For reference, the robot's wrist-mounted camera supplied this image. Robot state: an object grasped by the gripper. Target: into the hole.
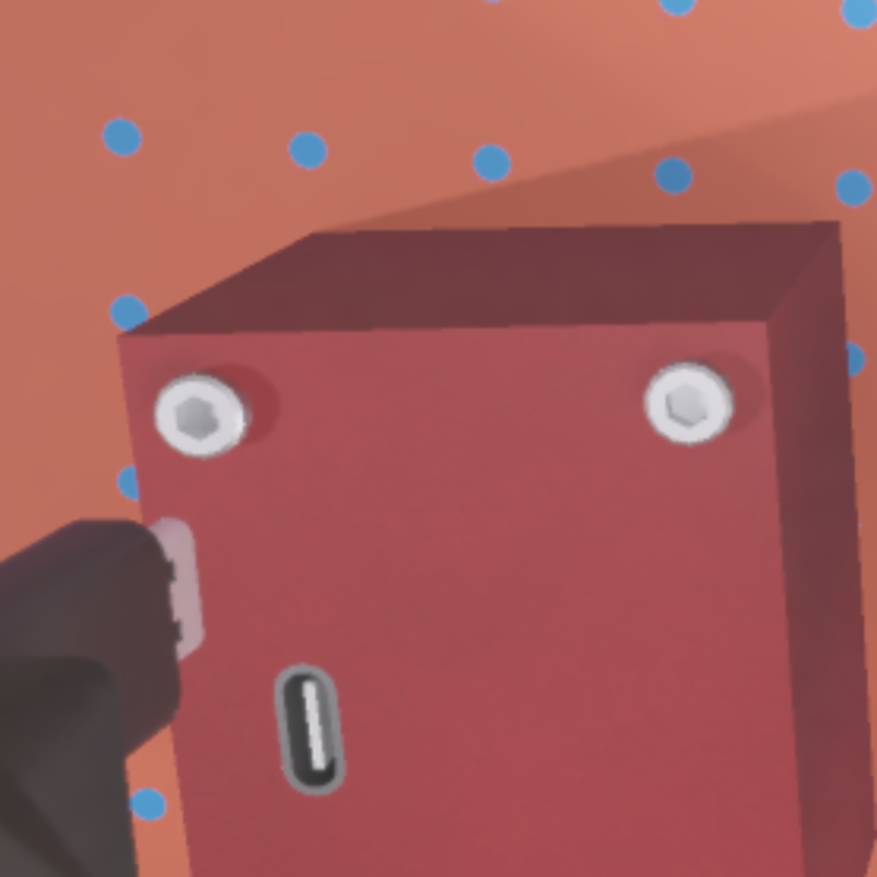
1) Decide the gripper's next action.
Swing the object's rear end 2 degrees to the right, pivoting on its leading end. Move the object 3.6 mm to the left and 20.5 mm toward the bottom of the picture. Then guide it straight in.
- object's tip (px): (178, 583)
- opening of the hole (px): (310, 730)
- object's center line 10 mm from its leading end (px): (93, 641)
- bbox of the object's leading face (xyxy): [152, 517, 204, 649]
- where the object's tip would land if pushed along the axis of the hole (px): (332, 458)
